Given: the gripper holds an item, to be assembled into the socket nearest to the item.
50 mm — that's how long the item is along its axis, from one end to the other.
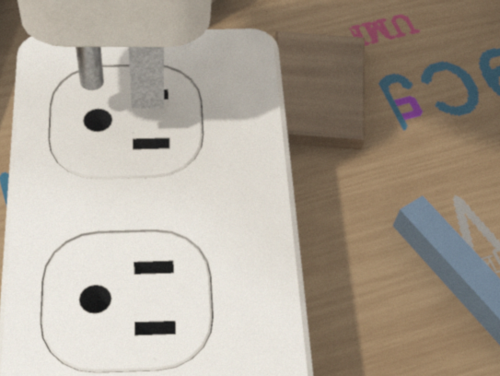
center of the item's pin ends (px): (121, 83)
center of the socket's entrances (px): (126, 119)
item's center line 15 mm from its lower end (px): (117, 19)
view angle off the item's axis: 48 degrees
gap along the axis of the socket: 7.7 mm
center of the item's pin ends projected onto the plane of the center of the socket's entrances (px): (124, 110)

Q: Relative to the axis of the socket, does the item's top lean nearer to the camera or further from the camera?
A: further

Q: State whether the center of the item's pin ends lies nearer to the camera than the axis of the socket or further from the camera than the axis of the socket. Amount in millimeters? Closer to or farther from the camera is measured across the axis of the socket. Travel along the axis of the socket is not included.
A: further, 2.5 mm

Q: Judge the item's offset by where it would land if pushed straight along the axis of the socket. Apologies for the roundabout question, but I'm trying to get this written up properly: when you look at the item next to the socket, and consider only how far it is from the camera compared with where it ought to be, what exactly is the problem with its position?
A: It's too far from the camera

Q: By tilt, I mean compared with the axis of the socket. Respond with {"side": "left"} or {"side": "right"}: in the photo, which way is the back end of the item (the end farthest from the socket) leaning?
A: {"side": "right"}
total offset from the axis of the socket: 2.5 mm
